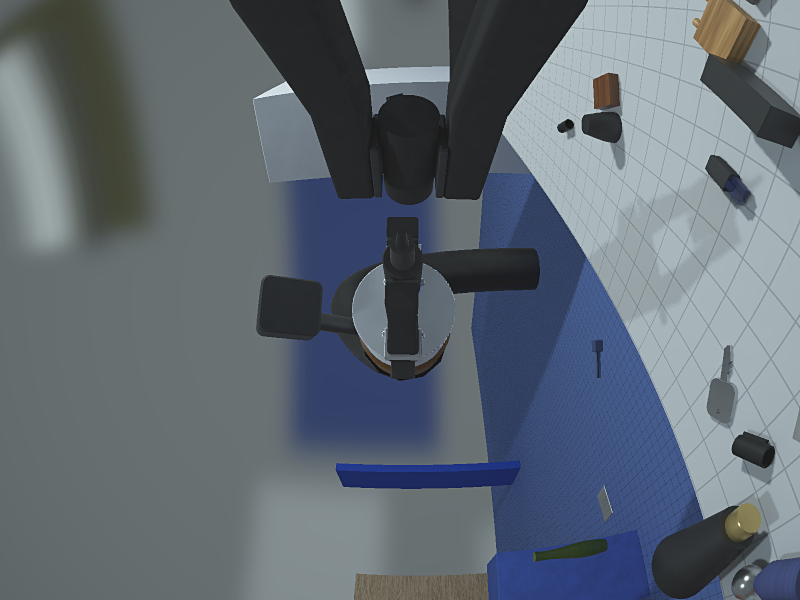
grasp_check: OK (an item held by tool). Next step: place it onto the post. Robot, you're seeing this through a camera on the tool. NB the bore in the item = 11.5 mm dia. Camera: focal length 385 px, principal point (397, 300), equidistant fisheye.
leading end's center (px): (408, 185)
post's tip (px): (401, 232)
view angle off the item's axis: 35°
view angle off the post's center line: 25°
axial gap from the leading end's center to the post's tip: 29.2 mm
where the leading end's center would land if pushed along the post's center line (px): (408, 228)
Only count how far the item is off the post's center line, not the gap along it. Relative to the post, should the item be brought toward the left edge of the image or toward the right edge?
It should be brought toward the left edge.
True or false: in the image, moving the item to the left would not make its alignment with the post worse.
True
